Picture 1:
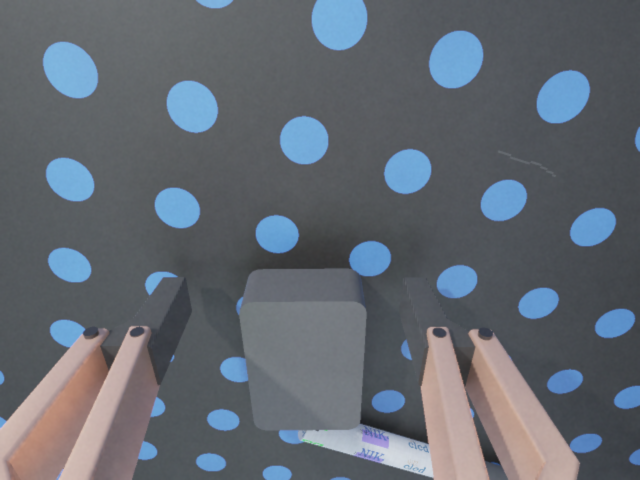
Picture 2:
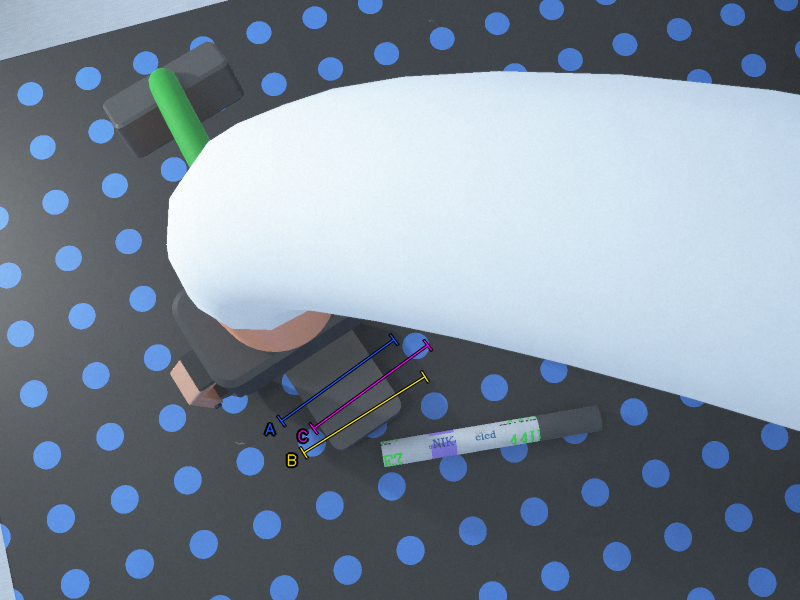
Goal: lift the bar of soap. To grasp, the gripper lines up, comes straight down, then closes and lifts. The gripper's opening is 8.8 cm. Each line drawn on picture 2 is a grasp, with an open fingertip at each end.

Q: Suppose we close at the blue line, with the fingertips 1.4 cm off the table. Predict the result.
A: It's held firmly, and lifts cleanly.
